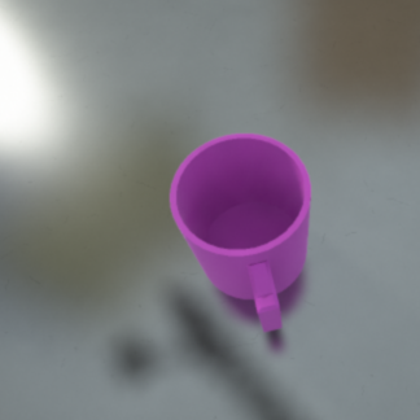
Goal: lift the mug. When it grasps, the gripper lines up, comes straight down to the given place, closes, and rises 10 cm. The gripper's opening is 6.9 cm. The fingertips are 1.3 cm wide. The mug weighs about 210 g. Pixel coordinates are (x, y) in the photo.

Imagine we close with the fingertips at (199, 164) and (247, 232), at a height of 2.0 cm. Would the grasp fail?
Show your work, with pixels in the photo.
Way in: clear.
The fingers overlap it by 6.3 cm from their tips.
Width at the pads: 0.5 cm
Once gripped, the pads press on it about 5° from head-on.
Weight: about 210 g
Center of mass: (250, 235), 4.3 cm horizontally from the middle of where it's gripped
The pads can hold that.
Answer: No
